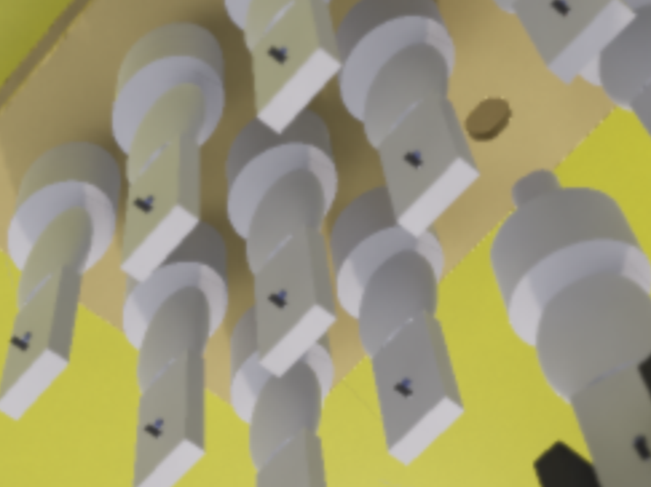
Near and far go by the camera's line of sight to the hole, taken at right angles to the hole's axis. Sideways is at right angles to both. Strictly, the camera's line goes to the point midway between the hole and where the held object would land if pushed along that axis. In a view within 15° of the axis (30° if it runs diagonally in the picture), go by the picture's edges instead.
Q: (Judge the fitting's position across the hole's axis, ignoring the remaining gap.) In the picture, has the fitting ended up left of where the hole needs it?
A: No
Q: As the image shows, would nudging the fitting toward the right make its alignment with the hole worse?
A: Yes
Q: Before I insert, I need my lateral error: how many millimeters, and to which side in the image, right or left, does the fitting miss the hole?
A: 1.7 mm, right
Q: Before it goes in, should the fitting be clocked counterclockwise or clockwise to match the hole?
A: counterclockwise
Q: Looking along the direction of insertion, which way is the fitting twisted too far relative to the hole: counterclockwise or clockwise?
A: clockwise
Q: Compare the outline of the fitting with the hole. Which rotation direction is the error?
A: Clockwise
